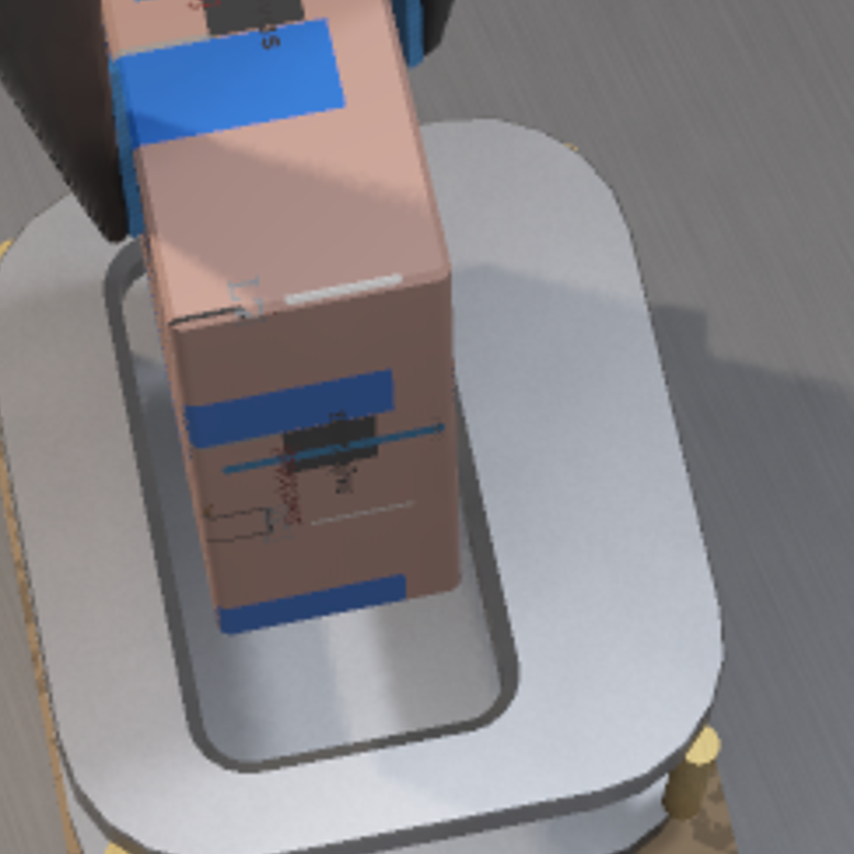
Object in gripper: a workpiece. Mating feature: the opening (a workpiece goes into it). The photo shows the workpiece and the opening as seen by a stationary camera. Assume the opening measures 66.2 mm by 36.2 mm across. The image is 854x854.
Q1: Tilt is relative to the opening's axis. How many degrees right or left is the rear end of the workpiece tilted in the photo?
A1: 3° left.

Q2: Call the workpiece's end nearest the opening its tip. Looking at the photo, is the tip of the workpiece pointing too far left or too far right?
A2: It's pointing too far right.

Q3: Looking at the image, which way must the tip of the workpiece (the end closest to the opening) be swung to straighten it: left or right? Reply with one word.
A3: left

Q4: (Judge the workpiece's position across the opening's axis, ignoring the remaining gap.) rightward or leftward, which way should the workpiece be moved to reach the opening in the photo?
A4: rightward

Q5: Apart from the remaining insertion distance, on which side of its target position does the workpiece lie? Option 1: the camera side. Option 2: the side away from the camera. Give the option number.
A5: 2

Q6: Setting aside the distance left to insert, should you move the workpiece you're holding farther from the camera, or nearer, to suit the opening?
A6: Nearer

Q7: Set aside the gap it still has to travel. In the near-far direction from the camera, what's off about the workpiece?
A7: It's too far from the camera.

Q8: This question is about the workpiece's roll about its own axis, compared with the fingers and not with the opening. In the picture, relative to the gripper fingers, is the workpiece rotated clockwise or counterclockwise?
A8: It's rotated clockwise.

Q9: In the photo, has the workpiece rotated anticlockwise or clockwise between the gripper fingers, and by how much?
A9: It has rotated 23° clockwise between the fingers.

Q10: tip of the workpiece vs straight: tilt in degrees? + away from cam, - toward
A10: -4°
